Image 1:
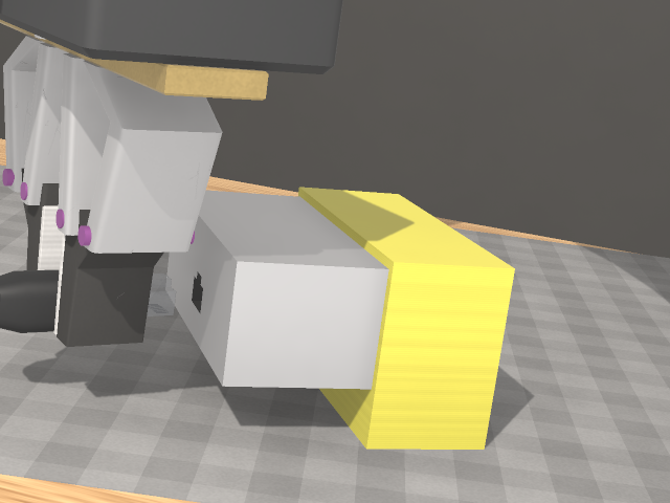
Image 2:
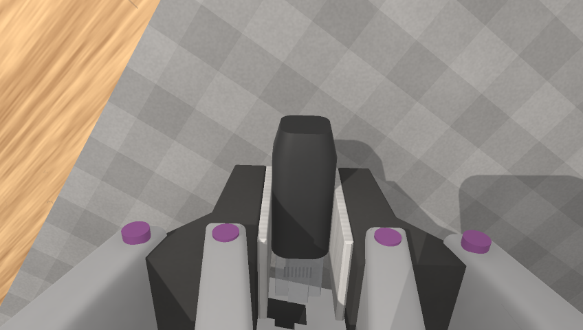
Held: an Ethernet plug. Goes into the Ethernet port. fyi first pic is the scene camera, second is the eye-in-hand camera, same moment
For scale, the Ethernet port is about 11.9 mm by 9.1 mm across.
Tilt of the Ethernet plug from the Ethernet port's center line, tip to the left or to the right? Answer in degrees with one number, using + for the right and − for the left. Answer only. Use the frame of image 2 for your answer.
14

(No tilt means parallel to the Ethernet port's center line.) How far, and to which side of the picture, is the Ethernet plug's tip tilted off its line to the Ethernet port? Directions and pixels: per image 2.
14° to the right

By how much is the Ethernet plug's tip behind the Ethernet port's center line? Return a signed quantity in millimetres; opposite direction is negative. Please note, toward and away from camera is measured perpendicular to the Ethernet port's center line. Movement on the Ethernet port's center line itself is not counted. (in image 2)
1.5
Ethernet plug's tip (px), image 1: x=166, y=296
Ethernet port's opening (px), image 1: x=197, y=294
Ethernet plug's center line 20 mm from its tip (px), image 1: x=94, y=298
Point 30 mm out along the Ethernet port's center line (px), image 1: x=82, y=289
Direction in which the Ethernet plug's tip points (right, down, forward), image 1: [0.85, -0.02, 0.53]
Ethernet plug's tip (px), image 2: x=297, y=287
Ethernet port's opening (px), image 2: x=284, y=310
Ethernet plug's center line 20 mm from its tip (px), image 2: x=300, y=225
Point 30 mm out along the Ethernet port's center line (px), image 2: x=318, y=222
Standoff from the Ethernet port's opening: 7.9 mm
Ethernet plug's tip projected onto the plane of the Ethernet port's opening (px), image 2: x=289, y=308
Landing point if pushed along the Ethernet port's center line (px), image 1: x=195, y=297
